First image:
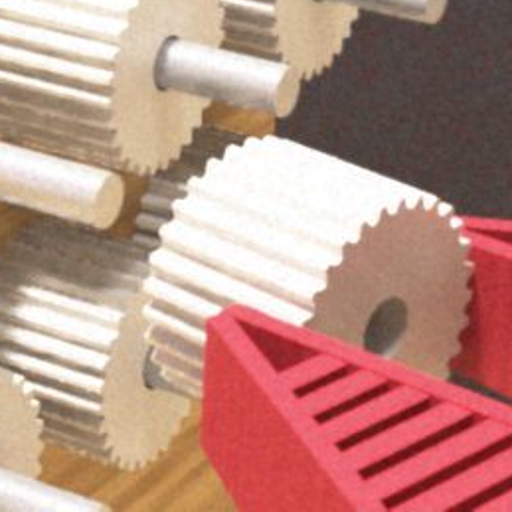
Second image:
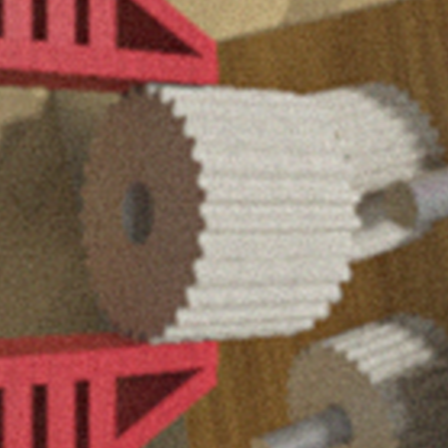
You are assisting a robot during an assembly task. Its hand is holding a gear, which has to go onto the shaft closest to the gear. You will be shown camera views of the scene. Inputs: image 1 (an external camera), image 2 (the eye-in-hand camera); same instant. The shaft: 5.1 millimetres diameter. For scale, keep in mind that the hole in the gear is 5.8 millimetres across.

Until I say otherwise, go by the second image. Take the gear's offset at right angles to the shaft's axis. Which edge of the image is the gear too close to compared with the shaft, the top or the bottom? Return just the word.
top

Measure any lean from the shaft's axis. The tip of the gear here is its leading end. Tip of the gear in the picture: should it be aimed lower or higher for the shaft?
higher

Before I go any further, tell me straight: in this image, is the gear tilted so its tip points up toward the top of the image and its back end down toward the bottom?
No

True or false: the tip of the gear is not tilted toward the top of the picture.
True

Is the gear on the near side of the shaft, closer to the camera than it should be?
No
